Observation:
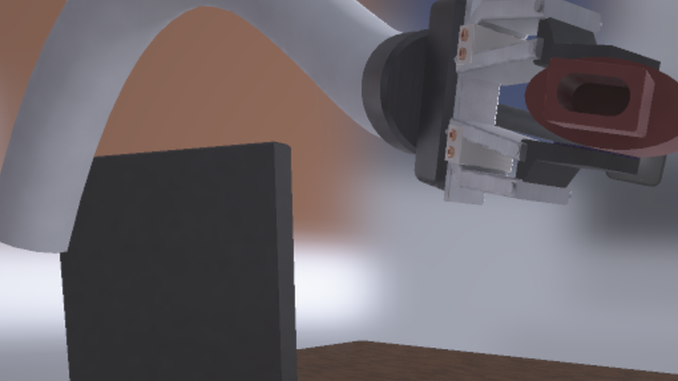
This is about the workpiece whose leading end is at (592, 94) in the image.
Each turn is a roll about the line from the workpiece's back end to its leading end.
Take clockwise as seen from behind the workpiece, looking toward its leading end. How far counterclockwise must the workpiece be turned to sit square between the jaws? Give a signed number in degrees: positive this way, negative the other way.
3
